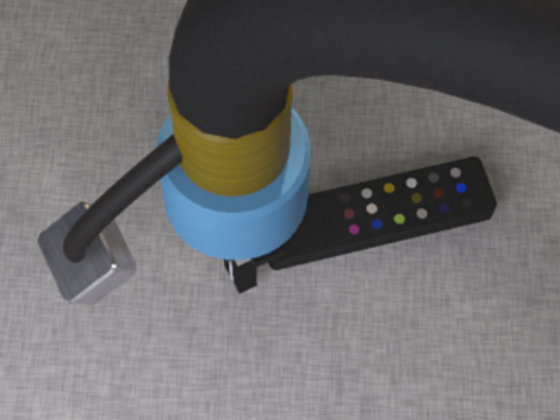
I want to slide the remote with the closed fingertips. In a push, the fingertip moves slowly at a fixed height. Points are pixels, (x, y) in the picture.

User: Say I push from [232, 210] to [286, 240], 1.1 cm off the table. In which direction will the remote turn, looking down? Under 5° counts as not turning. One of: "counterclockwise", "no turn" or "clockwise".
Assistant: counterclockwise
